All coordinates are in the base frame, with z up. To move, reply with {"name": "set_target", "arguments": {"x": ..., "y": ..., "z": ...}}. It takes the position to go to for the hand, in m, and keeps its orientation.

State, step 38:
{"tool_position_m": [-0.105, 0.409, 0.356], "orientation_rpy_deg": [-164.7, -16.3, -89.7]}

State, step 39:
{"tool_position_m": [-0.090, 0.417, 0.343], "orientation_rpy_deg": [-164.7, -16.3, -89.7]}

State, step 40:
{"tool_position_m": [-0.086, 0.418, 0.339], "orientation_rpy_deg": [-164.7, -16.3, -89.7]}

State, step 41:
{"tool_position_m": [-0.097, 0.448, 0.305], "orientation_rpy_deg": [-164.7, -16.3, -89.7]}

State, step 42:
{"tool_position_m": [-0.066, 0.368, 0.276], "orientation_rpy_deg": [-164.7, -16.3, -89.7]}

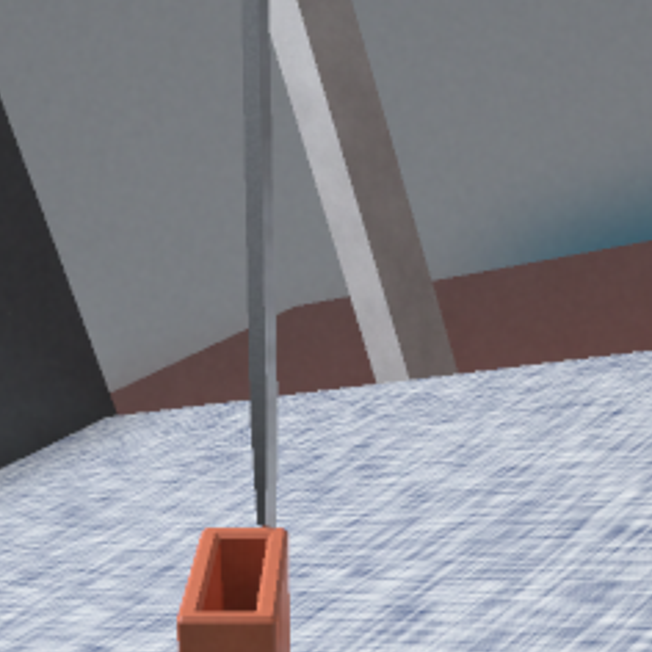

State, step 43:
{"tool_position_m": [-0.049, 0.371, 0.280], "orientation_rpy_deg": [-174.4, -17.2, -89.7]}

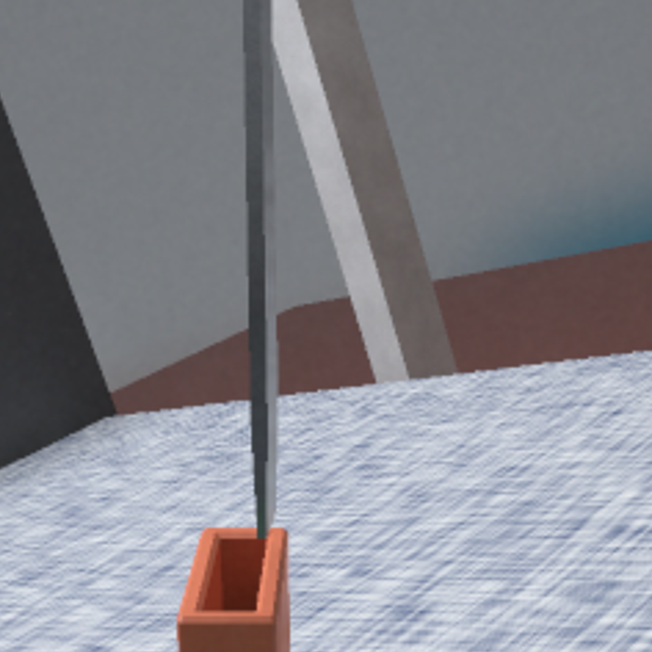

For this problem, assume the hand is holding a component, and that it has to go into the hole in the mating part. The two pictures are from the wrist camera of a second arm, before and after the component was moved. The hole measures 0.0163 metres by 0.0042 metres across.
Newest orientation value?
[-174.4, -17.2, -89.7]

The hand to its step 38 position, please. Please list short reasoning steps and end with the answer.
Now at [-0.049, 0.371, 0.280]
Move by [-0.056, 0.038, 0.076]
x: -0.049 - 0.056 = -0.105
y: 0.371 + 0.038 = 0.409
z: 0.280 + 0.076 = 0.356
So: {"name": "set_target", "arguments": {"x": -0.105, "y": 0.409, "z": 0.356}}

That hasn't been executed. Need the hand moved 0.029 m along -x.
{"name": "set_target", "arguments": {"x": -0.078, "y": 0.371, "z": 0.280}}
